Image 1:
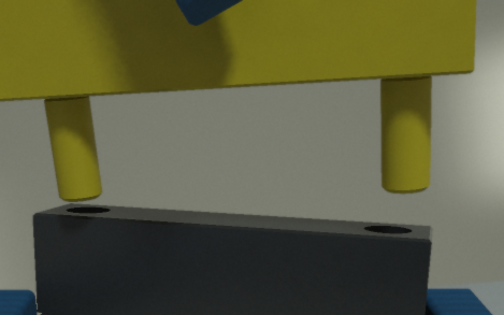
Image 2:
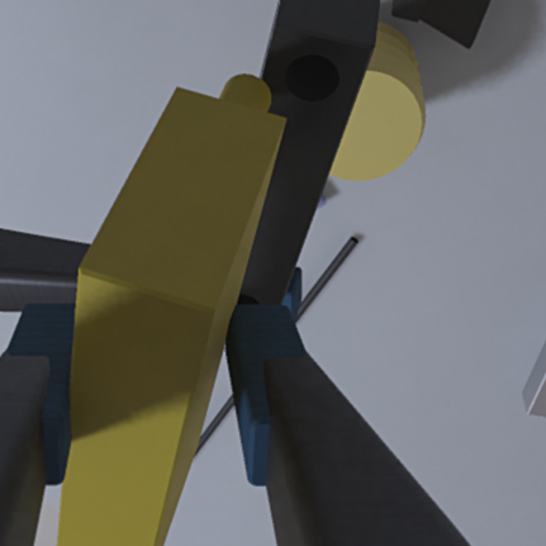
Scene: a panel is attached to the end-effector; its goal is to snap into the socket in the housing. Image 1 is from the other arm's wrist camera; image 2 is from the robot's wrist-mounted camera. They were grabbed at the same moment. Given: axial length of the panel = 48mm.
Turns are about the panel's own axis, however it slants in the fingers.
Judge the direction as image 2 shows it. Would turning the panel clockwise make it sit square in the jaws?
no

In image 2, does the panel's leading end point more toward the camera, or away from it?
away
